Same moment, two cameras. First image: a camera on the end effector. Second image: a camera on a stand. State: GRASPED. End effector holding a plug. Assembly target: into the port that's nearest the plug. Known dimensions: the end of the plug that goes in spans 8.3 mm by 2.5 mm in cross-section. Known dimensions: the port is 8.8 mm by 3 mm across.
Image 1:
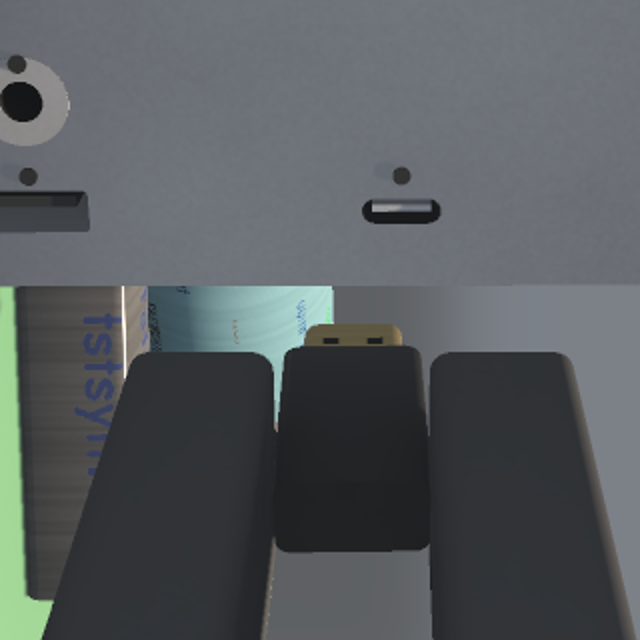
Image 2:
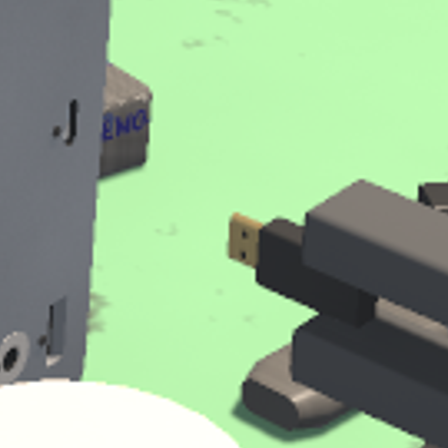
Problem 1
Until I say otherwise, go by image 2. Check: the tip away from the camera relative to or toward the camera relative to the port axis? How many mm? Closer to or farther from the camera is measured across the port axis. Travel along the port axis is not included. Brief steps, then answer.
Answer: Image 2: tip at (232, 234), port at (71, 122)
Image 1: tip at (353, 335), port at (401, 211)
Let g be the gap along the axis, d the offset away from image 2's camera, and s the offset downward in image 2
s ≈ 6.5 mm
In image 2 it looks 31.0 mm out along the axis: 0.86 g + 0.51 d = 31.0
In image 1 it looks -4.5 mm across the axis (right is positive): -0.58 d - 0.82 s = -4.5
Solving: g = 36.9 mm, d = -1.4 mm
Answer: 1.4 mm toward
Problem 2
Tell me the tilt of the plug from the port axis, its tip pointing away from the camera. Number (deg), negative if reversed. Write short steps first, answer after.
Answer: Tip at (232, 234)
20 mm back along its center line: (333, 278)
If it were straight, that would be at (334, 279)
The difference has a component of 1.7 px toward the camera
At about 2.86 px/mm, that's 1.7 / 2.86 = 0.6 mm
Its rear end leans asin(0.6 / 20) = 2° that way, so its tip points away from the camera
Answer: 2
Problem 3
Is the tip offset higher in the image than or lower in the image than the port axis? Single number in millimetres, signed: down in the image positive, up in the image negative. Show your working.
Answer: Tip at (232, 234), port at (71, 122)
Gap along the axis ≈ 37.0 mm
Pushed straight in, it lands at (52, 156)
Its miss has a component of 38.4 px down in the image
Scale that way ≈ 5.9 px/mm
Offset = 38.4 / 5.9 = 6.5 mm
Answer: 6.5
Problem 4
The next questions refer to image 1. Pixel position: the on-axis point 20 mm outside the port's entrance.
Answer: (404, 294)
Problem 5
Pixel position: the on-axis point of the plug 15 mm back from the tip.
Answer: (352, 427)
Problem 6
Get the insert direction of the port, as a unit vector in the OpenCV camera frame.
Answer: [0.00, -0.37, 0.93]
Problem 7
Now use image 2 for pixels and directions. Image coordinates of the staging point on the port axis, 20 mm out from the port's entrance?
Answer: (167, 163)
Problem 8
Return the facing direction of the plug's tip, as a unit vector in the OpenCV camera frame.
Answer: [-0.71, -0.26, 0.66]
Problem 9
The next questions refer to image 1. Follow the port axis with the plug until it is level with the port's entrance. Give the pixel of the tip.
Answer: (359, 171)
